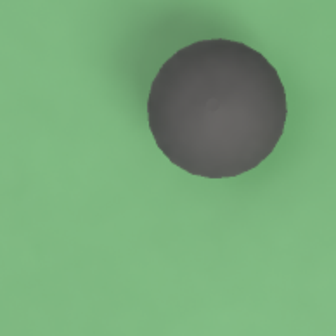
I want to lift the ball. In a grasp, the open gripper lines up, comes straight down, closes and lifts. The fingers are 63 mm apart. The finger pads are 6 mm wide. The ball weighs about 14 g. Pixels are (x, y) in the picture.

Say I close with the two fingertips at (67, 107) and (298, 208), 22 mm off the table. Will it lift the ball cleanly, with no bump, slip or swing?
No
